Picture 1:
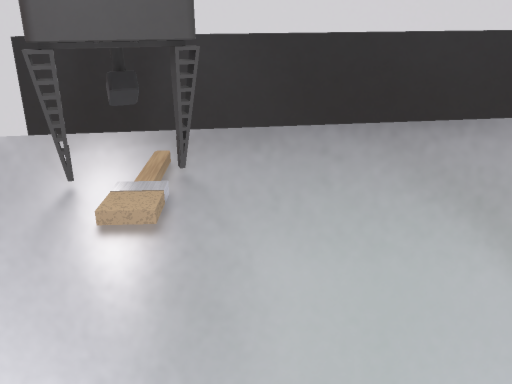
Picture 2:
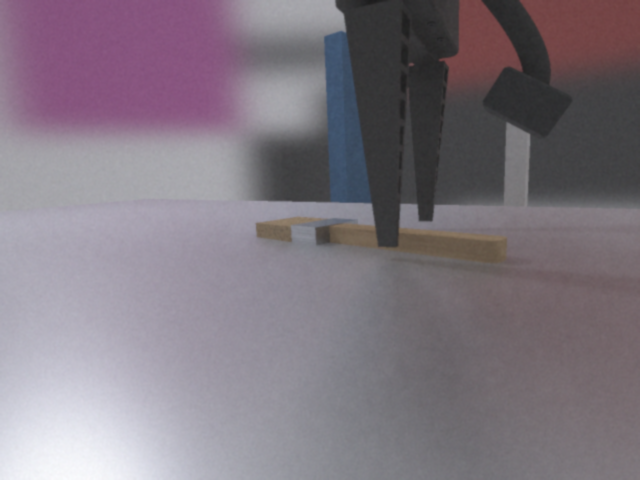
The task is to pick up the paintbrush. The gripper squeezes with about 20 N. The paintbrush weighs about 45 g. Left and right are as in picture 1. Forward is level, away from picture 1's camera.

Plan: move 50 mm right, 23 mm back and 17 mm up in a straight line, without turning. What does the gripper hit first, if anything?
Nothing
